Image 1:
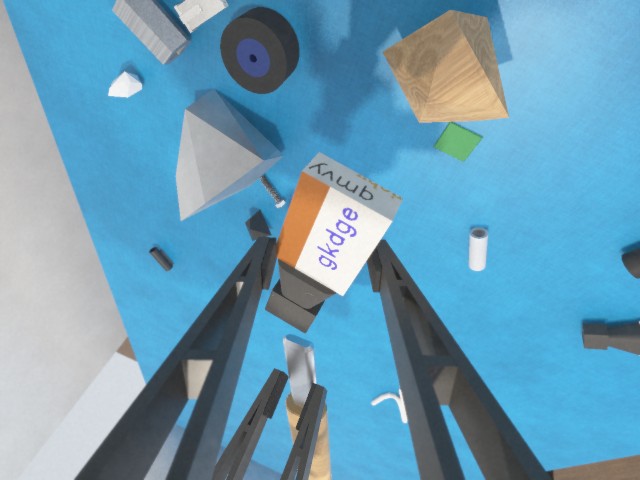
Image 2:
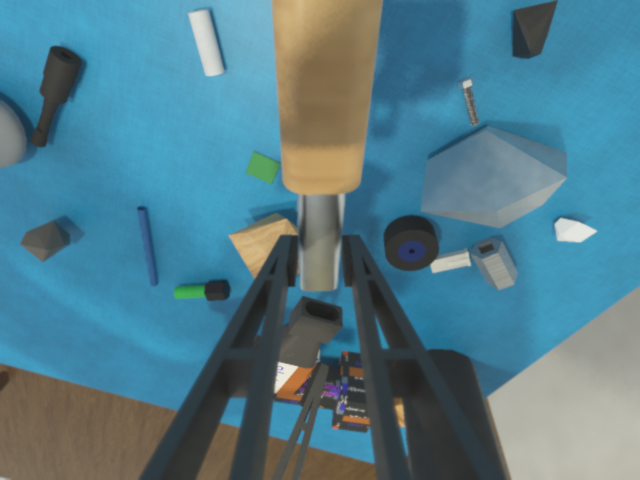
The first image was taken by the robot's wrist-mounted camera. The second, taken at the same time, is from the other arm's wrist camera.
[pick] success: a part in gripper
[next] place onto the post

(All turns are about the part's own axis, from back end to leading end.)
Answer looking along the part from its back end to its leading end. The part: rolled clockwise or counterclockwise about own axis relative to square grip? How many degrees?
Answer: Clockwise, 23 degrees
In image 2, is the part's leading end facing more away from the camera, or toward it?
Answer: Toward
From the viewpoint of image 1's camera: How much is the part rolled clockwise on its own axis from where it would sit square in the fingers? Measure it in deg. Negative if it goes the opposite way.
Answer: 23
